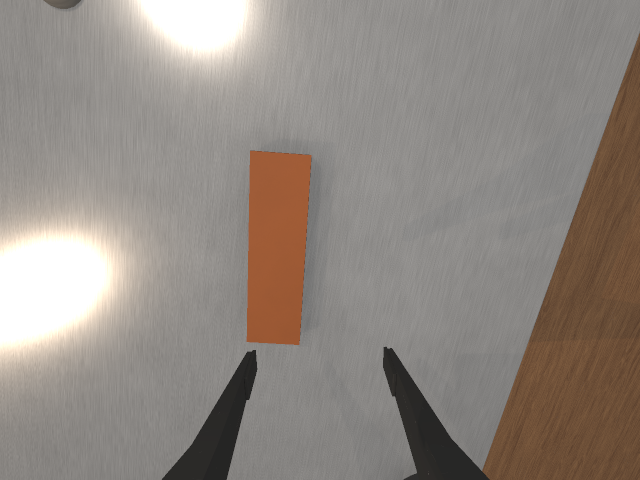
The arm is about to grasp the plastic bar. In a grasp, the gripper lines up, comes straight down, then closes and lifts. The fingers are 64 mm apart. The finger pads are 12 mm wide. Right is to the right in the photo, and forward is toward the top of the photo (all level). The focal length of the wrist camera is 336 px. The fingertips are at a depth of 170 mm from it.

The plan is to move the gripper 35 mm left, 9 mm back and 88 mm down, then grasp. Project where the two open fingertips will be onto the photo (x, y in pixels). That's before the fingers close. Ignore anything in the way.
(231, 301) and (314, 299)

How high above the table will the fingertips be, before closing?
6 mm

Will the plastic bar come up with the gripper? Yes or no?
Yes
